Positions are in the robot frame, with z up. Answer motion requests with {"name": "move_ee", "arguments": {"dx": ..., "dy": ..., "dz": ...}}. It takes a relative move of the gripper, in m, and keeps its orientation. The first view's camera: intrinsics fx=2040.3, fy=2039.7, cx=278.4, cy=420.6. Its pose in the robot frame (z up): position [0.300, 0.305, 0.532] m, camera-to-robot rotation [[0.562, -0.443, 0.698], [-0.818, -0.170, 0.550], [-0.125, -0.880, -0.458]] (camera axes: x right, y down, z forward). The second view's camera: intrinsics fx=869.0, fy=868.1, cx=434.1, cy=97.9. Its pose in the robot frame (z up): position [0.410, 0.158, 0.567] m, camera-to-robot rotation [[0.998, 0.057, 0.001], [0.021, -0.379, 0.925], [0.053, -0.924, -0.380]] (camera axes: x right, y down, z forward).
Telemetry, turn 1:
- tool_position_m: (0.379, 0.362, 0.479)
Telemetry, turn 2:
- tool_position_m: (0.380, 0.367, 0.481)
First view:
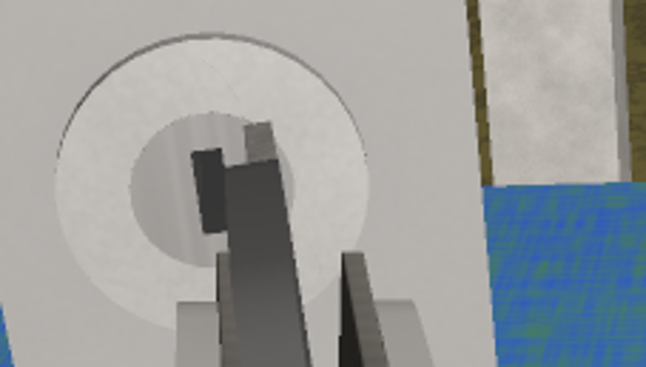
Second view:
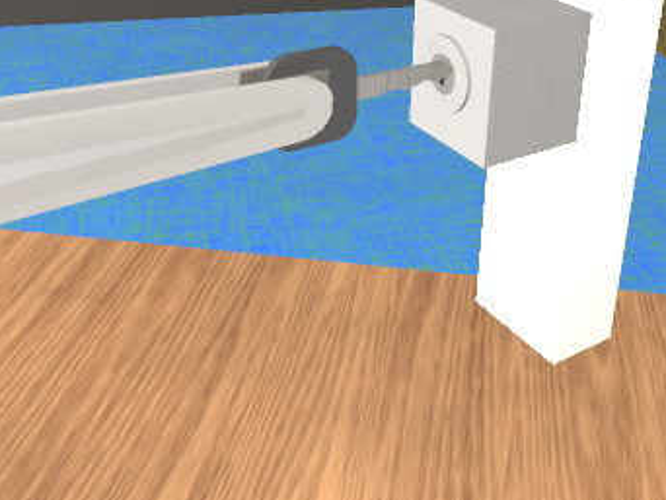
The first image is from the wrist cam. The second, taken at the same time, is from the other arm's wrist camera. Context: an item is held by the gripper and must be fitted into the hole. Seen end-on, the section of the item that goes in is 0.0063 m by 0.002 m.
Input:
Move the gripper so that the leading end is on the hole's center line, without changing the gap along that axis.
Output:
{"name": "move_ee", "arguments": {"dx": -0.002, "dy": 0.003, "dz": -0.003}}
